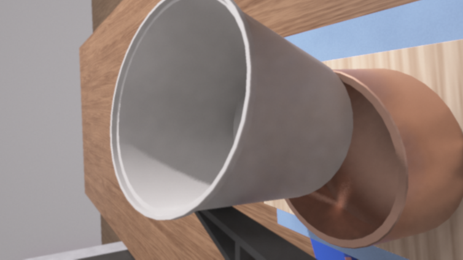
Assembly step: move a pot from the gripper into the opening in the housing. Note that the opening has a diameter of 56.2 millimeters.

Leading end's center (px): [283, 124]
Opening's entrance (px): [322, 155]
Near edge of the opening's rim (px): [395, 152]
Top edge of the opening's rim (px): [308, 79]
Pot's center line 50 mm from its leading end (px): [174, 99]
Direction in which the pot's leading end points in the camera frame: [0.83, 0.21, 0.52]
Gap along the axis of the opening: 9 mm
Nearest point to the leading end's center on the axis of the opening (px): [301, 158]
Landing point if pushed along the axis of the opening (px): [303, 122]
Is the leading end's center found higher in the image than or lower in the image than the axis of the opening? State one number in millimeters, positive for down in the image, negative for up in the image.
-13
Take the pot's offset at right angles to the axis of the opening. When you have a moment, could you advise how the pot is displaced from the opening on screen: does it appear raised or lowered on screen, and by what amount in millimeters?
Raised, 13 mm
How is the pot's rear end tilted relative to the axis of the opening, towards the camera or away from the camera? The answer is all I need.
Towards
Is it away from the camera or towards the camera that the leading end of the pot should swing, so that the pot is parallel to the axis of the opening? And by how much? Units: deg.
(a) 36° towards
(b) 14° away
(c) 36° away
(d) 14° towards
d
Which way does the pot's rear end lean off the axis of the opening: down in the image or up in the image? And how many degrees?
Up, 11°
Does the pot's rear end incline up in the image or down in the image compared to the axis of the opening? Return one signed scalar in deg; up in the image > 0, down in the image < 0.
11
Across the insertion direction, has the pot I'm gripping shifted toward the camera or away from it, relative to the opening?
It has shifted away from the camera.
